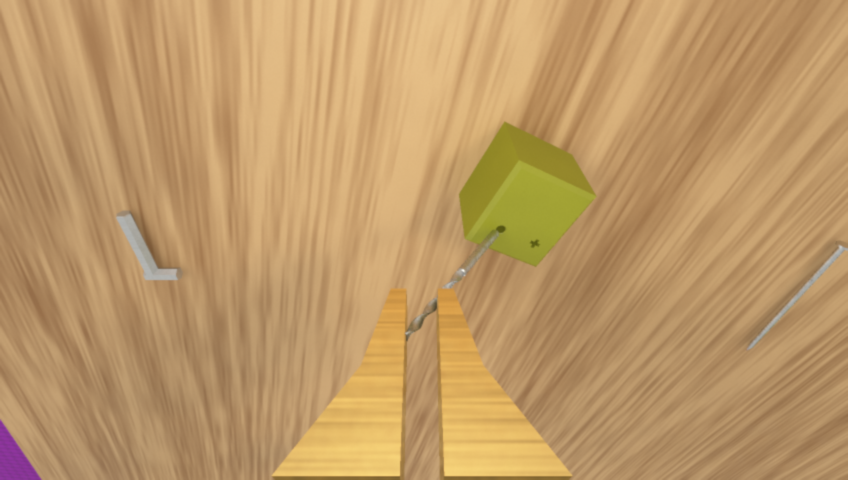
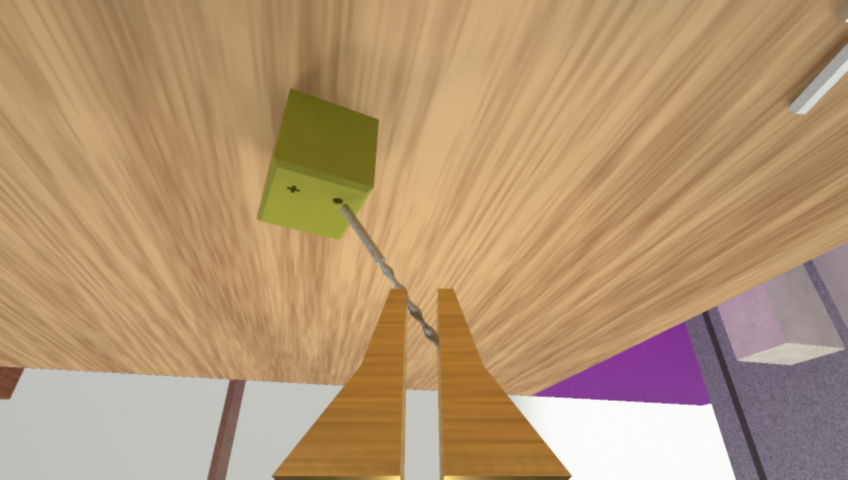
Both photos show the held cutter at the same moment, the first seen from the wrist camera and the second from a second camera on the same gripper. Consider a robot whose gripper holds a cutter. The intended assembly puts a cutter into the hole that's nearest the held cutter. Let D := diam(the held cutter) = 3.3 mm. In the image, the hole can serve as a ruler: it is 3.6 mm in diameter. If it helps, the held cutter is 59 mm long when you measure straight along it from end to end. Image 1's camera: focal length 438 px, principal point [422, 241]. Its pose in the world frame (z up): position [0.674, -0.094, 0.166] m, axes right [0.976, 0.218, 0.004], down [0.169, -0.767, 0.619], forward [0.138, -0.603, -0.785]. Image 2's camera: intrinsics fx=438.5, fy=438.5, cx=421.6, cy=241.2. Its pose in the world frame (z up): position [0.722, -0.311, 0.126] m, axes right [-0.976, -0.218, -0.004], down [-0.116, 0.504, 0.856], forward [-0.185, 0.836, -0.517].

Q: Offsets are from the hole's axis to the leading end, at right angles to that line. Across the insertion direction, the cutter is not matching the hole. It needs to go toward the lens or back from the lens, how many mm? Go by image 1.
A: Back from the lens, 0.8 mm.

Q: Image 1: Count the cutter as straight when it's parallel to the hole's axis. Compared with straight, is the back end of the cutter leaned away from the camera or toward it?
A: Toward the camera

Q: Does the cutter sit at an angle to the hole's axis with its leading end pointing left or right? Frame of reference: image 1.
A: Right

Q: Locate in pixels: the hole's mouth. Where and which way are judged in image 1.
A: [500, 229]

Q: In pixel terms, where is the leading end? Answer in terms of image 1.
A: [495, 232]

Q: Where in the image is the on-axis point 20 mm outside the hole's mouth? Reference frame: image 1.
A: [509, 265]

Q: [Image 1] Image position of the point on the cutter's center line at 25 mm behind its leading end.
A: [462, 270]

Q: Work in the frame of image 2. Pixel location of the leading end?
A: [343, 206]

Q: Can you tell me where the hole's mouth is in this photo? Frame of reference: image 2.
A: [337, 201]

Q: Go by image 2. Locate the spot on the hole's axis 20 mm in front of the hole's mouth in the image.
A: [331, 250]

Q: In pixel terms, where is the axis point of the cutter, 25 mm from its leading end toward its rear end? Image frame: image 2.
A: [379, 259]

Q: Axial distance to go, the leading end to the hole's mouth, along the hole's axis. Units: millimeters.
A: 2.1 mm

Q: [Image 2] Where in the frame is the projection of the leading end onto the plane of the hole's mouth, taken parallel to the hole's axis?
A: [344, 201]

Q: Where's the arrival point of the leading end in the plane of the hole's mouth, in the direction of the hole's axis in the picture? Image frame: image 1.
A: [494, 229]

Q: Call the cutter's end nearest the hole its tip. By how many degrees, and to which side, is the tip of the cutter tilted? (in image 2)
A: 32° to the left

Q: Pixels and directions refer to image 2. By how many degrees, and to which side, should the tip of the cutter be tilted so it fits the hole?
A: 32° to the right
